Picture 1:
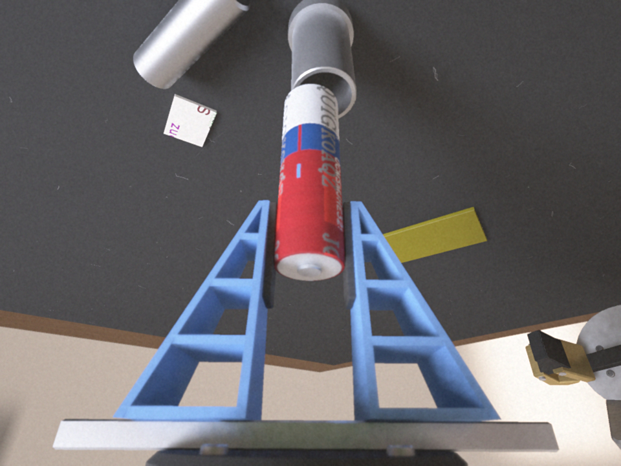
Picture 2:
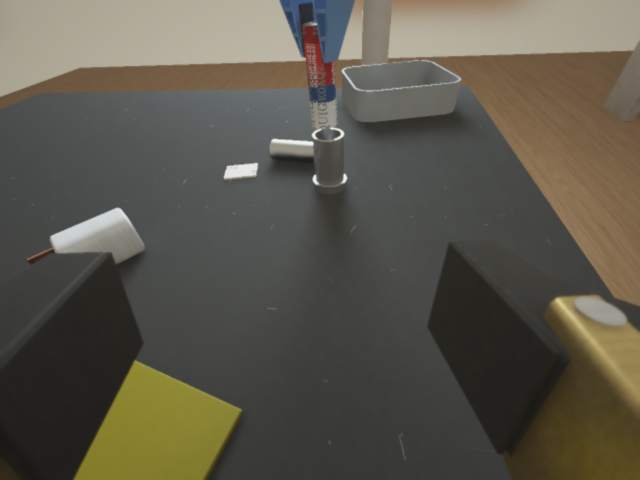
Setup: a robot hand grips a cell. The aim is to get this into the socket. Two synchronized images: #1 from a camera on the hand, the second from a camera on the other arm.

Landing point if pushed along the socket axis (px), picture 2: x=325, y=132
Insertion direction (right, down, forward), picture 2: [0.06, 0.74, 0.67]
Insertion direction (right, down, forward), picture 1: [-0.02, -0.86, 0.51]
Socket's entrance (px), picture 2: x=328, y=134
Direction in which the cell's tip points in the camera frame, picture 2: [0.08, 0.75, 0.66]
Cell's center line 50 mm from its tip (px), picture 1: x=310, y=211
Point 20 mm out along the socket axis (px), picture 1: x=325, y=132
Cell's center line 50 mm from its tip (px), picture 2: x=319, y=56

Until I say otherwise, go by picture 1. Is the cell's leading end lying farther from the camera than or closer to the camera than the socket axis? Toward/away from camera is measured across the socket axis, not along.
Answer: Closer

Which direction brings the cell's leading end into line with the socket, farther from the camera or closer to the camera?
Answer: Farther
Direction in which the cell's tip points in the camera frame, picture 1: [0.00, -0.86, 0.50]

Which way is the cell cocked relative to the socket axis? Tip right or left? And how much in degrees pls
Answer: Right, 1°
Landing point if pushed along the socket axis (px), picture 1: x=310, y=95
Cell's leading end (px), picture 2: x=324, y=124
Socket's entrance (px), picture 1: x=323, y=97
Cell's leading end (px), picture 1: x=311, y=106

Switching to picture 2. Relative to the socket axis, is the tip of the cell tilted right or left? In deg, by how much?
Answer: Right, 1°
